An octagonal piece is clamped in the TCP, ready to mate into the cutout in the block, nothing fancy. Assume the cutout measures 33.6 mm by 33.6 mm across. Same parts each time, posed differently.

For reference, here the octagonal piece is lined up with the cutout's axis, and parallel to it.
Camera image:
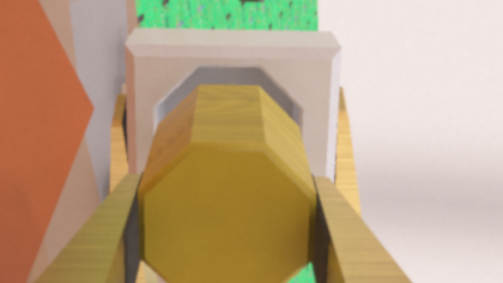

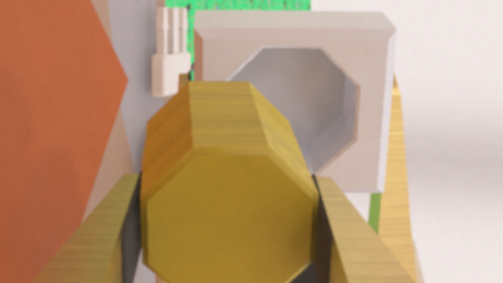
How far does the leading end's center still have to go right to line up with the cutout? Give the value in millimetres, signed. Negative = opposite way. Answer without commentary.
+18.0
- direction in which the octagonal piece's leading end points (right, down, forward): [-0.08, -0.35, 0.93]

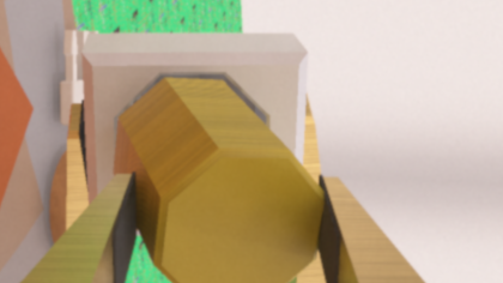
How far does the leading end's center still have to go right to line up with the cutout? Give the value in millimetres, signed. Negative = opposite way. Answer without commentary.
+1.8
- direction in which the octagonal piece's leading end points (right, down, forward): [-0.31, -0.37, 0.88]

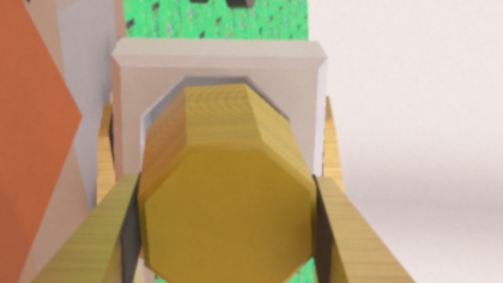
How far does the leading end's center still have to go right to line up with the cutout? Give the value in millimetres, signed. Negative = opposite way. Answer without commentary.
-0.9
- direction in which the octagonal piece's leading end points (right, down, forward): [-0.07, -0.32, 0.95]

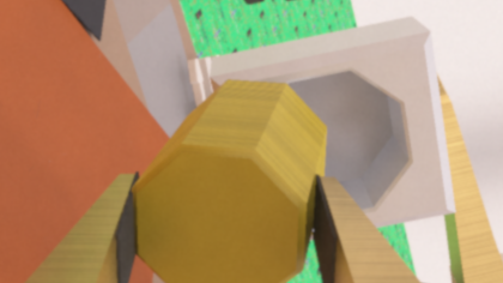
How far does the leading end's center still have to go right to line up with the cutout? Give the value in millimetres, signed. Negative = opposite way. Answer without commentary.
+16.8
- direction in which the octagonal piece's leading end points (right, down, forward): [0.18, -0.35, 0.92]
